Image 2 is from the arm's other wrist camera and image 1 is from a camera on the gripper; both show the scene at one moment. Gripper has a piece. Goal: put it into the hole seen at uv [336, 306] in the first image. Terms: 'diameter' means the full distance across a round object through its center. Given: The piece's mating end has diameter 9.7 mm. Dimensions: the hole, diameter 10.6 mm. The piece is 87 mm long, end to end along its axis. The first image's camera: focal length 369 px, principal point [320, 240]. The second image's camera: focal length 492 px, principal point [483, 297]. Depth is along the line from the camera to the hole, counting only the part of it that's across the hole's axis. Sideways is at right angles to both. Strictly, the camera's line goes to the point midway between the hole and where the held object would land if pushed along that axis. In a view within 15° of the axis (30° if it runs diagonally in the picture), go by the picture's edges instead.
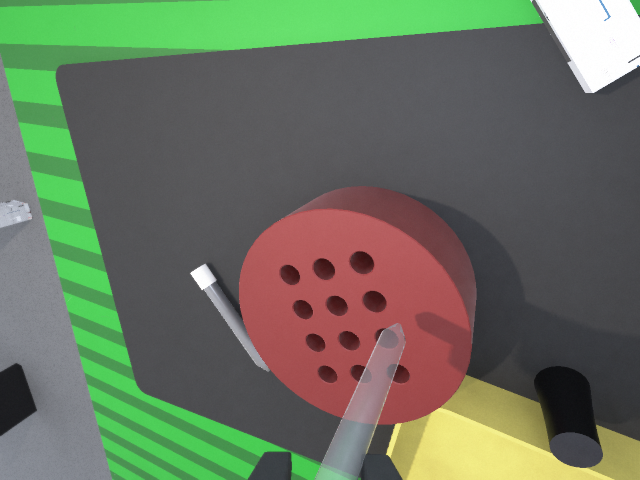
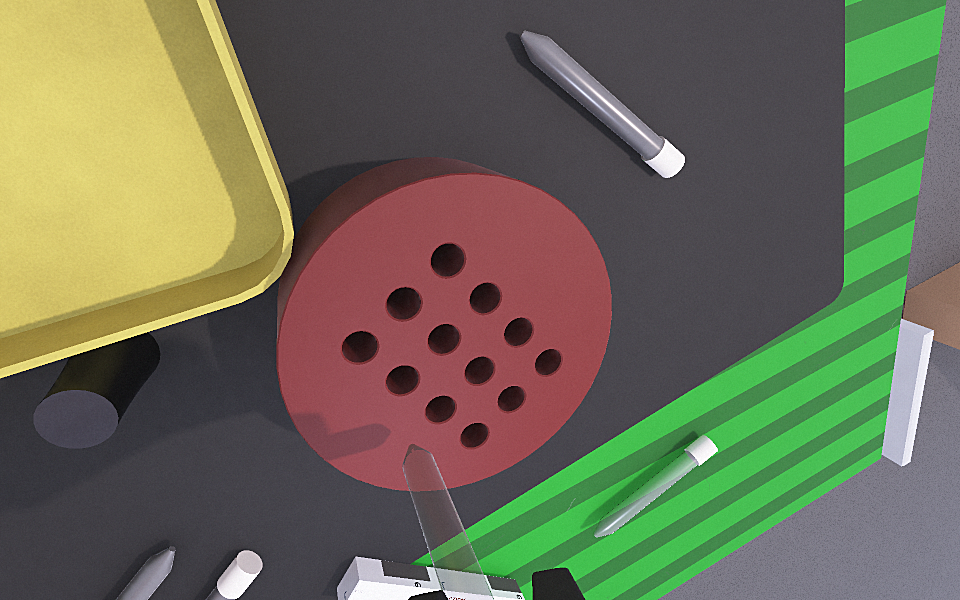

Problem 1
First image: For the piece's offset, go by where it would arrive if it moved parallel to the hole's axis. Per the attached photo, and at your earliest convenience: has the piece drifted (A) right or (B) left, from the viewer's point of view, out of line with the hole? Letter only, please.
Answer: A
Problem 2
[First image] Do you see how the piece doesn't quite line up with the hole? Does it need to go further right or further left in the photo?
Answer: It needs to go further left.
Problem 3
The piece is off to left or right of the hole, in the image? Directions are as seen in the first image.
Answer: Right
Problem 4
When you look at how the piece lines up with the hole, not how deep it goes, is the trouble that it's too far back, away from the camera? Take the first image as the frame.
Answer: No
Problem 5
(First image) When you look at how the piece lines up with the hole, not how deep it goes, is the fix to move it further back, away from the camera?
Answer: Yes
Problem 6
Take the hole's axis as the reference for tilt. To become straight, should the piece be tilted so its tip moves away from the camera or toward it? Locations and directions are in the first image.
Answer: It should be tilted so its tip moves away from the camera.
